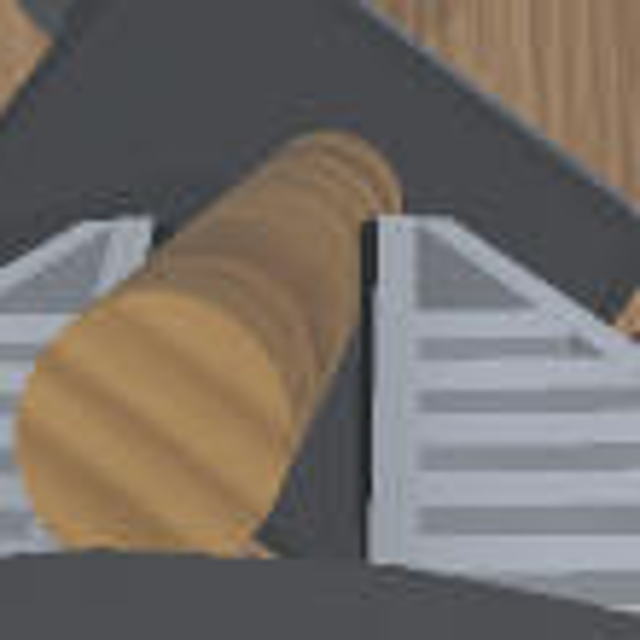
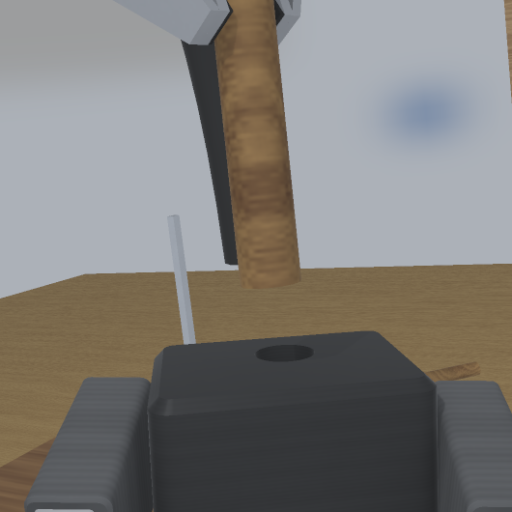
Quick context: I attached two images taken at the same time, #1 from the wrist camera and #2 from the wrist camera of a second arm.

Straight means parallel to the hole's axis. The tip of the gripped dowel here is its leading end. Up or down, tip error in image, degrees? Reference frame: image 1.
Up 4°

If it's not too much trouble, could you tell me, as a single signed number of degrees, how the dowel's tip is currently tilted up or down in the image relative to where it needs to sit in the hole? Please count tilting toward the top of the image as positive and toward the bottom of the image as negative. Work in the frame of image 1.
+4°

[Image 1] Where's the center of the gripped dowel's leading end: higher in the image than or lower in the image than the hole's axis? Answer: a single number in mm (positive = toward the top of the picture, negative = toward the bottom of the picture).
5.0

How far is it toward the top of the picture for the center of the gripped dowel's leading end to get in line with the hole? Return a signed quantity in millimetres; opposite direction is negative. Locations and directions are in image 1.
-5.0
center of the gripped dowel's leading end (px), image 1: (327, 208)
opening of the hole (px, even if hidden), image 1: (233, 287)
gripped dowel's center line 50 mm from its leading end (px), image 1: (232, 331)
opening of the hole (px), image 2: (284, 352)
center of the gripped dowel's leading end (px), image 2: (270, 283)
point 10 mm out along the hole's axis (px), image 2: (282, 287)
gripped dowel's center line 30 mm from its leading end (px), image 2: (248, 62)
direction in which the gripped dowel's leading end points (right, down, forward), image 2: [0.10, 0.99, 0.08]
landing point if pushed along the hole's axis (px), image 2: (274, 370)
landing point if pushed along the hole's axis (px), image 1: (348, 202)
